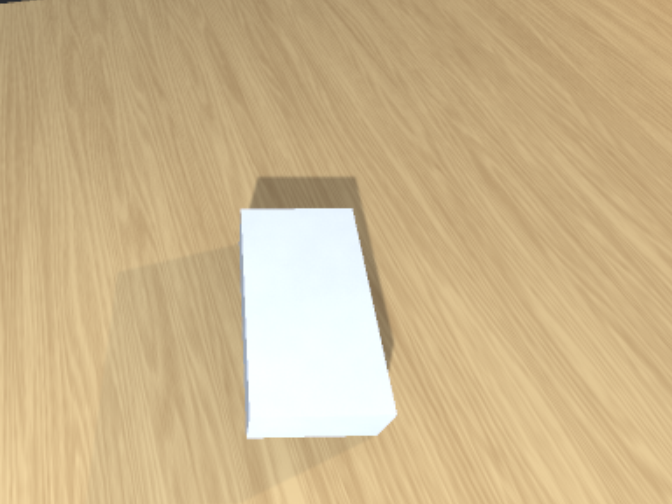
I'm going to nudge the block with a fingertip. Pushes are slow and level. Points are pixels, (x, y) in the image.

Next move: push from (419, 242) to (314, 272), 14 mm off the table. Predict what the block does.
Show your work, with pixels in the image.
In the image, it goes mostly left.
The center of mass is at (303, 313).
The push's line passes above the center of mass.
Pushing left, above the center of mass, turns it counterclockwise.
Answer: It slides, and turns counterclockwise by about 20° (seen from above).
